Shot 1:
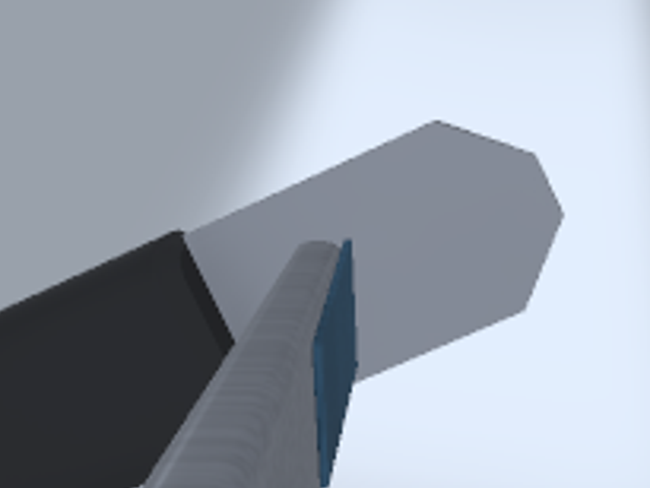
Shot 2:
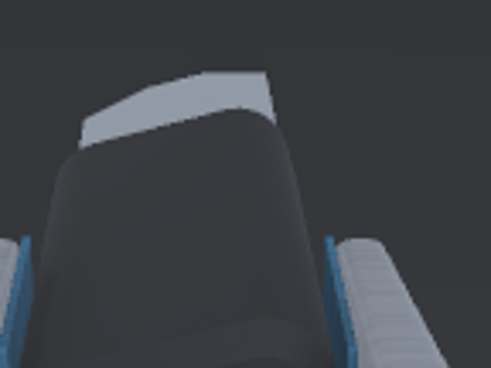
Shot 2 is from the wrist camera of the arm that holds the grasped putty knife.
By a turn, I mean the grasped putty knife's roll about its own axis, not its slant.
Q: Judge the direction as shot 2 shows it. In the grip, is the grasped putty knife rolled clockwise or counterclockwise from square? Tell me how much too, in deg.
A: Counterclockwise, 15°

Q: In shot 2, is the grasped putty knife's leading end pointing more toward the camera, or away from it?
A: Away

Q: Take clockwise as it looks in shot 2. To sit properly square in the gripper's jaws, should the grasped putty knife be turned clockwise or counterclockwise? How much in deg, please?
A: Clockwise, 15°
